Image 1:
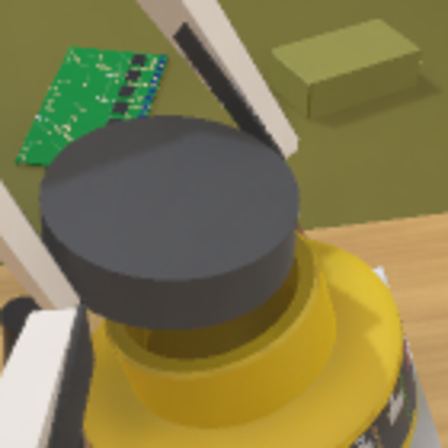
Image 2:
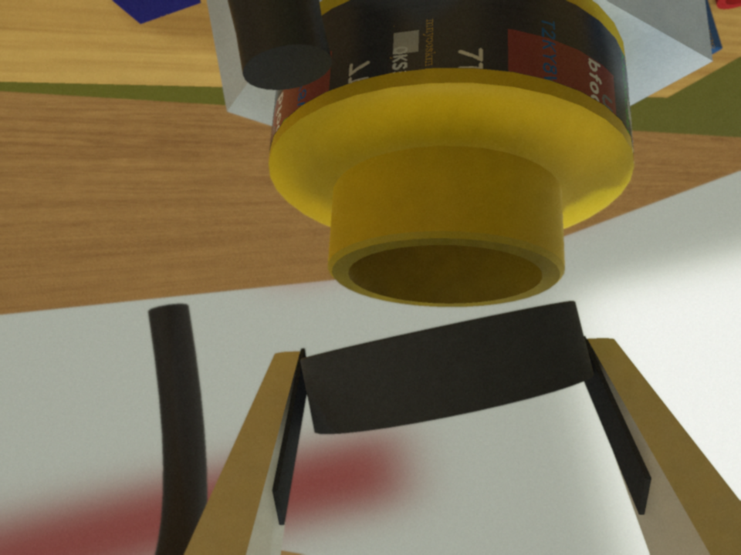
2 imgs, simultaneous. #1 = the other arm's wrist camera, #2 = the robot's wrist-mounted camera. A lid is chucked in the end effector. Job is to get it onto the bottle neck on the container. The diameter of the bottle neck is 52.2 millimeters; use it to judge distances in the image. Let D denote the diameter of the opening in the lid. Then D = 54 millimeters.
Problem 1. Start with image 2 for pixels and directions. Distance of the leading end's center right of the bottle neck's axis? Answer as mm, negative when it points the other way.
-1.6
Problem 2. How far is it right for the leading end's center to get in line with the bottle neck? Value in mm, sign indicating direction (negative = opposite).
1.6
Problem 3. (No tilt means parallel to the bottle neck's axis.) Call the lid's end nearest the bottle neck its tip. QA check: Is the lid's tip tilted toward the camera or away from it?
The tip is tilted 11.7° toward the camera.
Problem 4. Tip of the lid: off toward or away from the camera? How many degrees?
Toward, 11.7°
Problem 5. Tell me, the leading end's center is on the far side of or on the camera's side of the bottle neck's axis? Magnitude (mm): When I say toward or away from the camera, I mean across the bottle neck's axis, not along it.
6.5 mm to the camera's side
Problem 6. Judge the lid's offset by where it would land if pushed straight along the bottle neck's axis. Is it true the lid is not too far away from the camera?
Yes
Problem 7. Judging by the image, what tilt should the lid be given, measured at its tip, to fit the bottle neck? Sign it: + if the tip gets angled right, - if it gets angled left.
13.6°
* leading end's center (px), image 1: (168, 241)
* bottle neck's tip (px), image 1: (208, 289)
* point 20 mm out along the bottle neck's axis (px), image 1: (184, 226)
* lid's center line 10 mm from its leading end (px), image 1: (169, 207)
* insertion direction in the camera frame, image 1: [0.26, 0.75, 0.61]
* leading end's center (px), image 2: (435, 330)
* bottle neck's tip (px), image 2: (443, 278)
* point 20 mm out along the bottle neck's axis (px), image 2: (442, 367)
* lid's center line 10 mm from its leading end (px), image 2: (445, 378)
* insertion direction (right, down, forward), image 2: [0.05, -0.95, 0.30]
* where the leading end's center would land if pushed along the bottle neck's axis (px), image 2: (436, 269)
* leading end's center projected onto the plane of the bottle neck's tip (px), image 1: (185, 282)
